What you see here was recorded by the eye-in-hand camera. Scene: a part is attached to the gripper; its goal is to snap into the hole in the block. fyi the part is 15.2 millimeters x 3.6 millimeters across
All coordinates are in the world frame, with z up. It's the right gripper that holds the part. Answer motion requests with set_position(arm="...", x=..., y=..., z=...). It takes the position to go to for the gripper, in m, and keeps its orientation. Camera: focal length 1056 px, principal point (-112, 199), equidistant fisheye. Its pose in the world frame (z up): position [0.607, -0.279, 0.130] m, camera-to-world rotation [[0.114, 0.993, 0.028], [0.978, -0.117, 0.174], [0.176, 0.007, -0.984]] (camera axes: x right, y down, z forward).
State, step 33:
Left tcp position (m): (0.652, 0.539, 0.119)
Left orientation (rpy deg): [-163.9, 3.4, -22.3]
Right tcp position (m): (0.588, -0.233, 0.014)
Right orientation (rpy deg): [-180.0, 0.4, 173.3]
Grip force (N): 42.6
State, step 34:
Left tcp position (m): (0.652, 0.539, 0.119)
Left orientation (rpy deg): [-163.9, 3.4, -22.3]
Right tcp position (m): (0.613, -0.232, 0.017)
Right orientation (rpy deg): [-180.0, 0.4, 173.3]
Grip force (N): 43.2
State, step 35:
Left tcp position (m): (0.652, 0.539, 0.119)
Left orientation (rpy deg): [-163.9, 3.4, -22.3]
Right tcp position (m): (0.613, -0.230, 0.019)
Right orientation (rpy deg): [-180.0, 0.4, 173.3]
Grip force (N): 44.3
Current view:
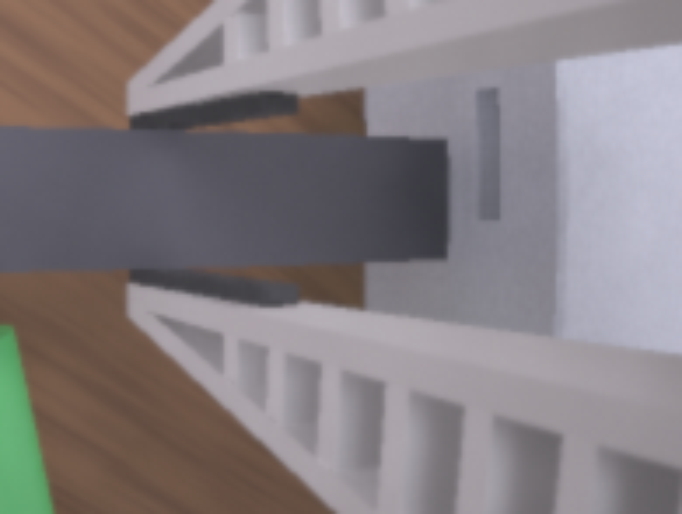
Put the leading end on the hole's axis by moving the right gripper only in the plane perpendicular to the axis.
set_position(arm="right", x=0.608, y=-0.229, z=0.027)
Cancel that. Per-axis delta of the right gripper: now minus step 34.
(0.000, 0.002, 0.002)
